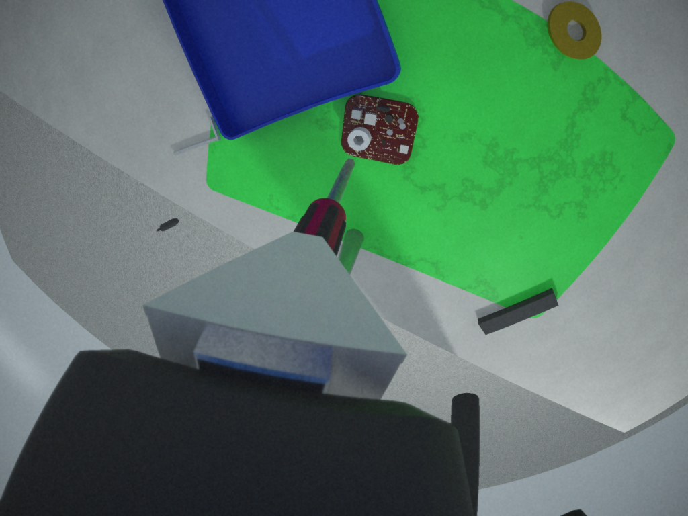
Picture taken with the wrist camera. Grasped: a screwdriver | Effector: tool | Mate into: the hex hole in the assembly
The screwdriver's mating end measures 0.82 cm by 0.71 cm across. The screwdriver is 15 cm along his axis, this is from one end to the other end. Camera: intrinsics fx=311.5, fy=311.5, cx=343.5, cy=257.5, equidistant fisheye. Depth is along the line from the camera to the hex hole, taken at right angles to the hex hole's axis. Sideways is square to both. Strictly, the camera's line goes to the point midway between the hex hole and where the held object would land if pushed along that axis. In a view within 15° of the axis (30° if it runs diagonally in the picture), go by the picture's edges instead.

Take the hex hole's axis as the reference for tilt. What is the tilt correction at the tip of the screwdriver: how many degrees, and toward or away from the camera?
2.1° toward the camera
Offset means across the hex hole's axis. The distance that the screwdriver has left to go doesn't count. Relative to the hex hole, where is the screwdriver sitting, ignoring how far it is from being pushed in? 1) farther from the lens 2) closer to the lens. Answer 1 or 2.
1
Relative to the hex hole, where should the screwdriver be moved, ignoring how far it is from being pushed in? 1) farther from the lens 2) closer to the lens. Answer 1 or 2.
2
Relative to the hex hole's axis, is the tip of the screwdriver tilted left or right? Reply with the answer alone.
Left
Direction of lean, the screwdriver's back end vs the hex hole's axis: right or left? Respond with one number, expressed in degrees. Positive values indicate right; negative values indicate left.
2.3
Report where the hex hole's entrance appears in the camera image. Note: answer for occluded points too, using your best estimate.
[358, 140]
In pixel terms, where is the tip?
[350, 162]
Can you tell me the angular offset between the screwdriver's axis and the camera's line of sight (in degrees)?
21.5
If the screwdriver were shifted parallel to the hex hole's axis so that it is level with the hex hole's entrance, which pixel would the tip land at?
[352, 158]
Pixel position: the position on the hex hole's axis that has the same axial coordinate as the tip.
[355, 144]
